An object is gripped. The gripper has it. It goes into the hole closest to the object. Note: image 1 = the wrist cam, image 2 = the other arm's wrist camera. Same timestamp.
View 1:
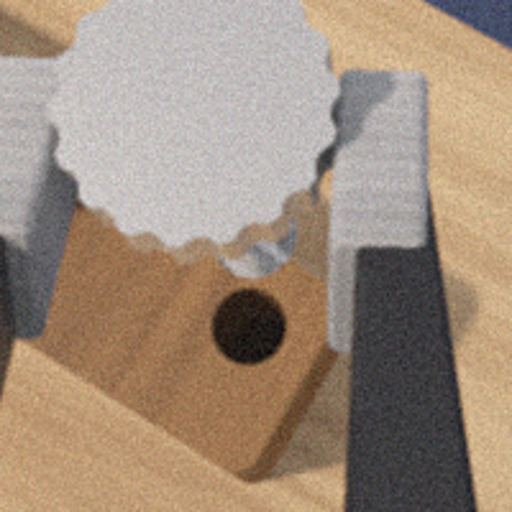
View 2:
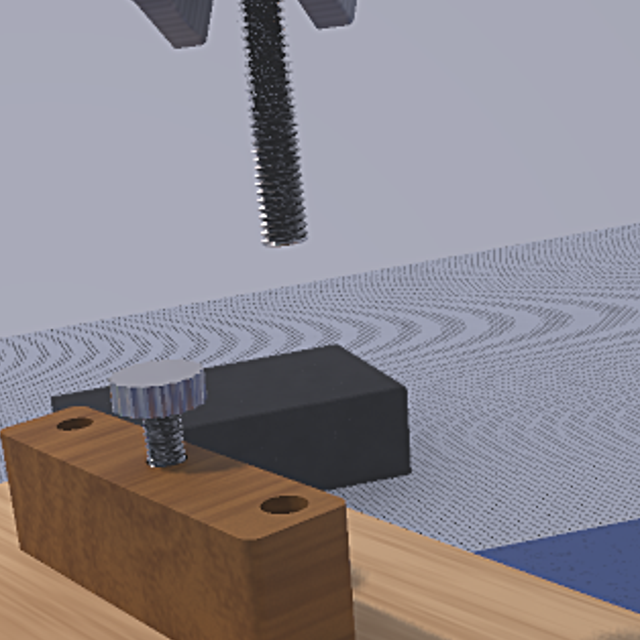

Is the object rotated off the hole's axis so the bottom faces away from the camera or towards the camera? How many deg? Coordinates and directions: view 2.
towards, 1.2°

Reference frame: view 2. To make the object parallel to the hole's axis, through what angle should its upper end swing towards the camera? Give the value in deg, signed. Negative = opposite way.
1.2

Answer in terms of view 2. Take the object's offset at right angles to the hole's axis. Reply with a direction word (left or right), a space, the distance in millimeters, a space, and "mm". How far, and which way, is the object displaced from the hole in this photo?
right 5.1 mm

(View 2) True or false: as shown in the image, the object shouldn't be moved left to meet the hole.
False

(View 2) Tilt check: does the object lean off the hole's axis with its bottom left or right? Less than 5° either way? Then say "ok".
ok

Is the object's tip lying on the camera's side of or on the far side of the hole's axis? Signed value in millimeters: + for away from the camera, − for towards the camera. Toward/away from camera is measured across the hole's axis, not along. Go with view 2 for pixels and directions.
0.9
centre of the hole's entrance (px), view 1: (249, 326)
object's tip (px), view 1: (254, 235)
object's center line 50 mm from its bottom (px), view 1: (205, 125)
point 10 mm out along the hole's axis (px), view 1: (244, 317)
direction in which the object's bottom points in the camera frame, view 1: [0.04, 0.41, 0.91]
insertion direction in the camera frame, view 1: [0.02, 0.40, 0.92]
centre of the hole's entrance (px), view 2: (284, 504)
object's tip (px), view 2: (285, 242)
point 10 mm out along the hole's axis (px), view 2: (280, 463)
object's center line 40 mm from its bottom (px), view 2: (265, 42)
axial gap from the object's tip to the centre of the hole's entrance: 58.9 mm
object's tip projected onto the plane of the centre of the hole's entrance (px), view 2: (307, 501)
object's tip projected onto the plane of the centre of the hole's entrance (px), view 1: (279, 307)

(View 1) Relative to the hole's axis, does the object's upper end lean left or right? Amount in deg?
left, 1.2°

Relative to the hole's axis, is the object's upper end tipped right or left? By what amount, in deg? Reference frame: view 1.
left, 1.2°
